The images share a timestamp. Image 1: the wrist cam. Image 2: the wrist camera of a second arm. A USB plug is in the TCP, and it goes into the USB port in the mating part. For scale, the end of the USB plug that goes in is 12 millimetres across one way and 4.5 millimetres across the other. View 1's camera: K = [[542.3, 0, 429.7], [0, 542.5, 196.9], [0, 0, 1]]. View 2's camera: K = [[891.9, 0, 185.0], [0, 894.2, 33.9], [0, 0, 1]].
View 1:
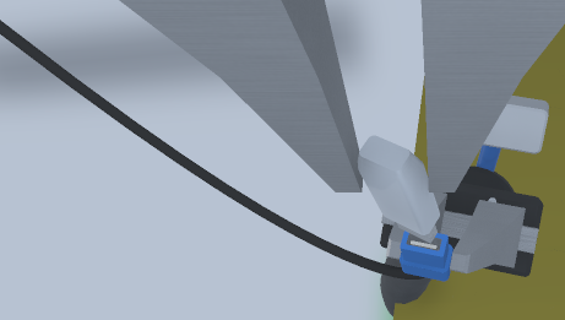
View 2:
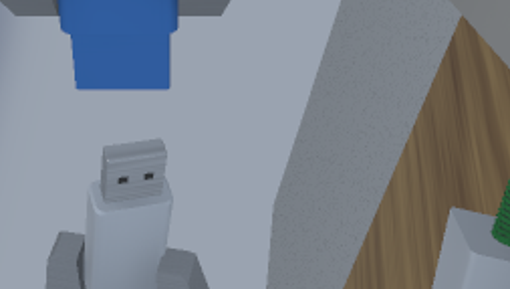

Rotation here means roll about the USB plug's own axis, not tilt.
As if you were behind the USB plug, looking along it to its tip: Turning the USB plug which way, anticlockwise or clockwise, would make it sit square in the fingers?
Anticlockwise

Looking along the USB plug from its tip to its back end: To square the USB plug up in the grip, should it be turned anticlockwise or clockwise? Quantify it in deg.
30.4° clockwise
